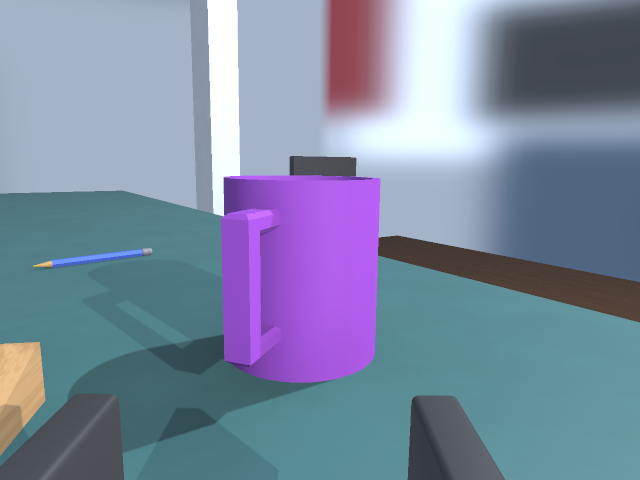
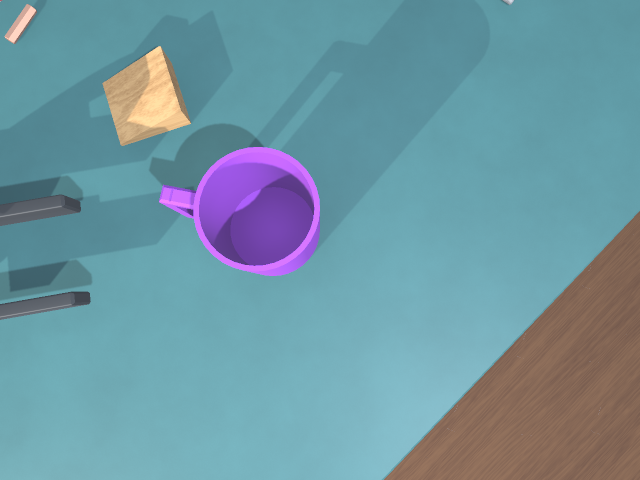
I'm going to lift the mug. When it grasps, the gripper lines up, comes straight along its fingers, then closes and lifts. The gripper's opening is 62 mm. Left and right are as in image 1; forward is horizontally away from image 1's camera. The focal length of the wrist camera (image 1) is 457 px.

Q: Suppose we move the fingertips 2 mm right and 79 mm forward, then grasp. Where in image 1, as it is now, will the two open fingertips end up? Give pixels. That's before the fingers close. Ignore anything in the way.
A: (215, 318) and (373, 319)

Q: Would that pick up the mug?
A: No.
